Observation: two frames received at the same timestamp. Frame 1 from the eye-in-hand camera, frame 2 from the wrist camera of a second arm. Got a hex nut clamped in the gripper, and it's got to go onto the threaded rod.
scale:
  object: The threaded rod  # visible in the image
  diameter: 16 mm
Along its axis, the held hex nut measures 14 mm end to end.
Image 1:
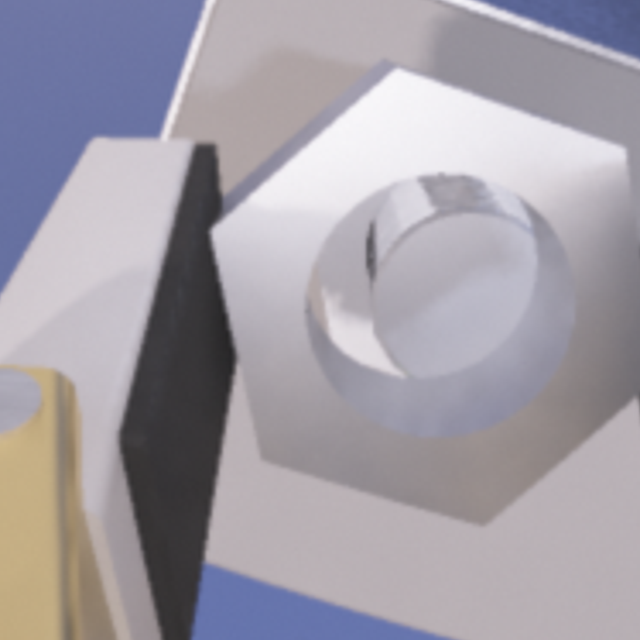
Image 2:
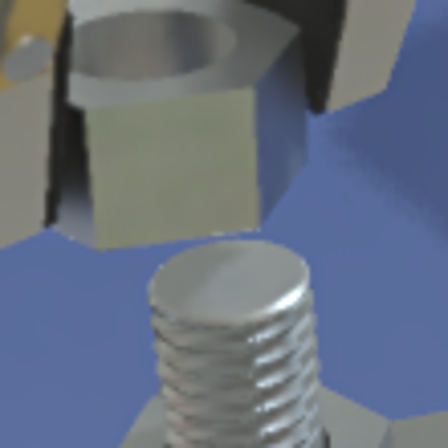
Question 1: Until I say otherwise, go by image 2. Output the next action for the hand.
Swing the hex nut's tail end 3 deg to the left and 3 deg nearer to the camera, pivoting on its leading end. Shift the hex nut 6.0 mm to the right and 2.8 mm nearer to the camera. Then guide it straight on.
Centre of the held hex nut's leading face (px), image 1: x=420, y=264
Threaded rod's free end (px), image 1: x=469, y=304
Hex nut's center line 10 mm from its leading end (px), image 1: x=435, y=295
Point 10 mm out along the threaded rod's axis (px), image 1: x=478, y=339
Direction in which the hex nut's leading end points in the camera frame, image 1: [-0.10, -0.02, 0.99]
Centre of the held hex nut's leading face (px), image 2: x=153, y=184
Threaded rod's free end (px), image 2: x=228, y=277
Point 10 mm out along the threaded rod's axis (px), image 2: x=218, y=181
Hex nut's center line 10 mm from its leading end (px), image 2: x=146, y=82
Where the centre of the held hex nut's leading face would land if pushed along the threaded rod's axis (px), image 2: x=164, y=270
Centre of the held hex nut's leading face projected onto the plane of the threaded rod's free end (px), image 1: x=417, y=238
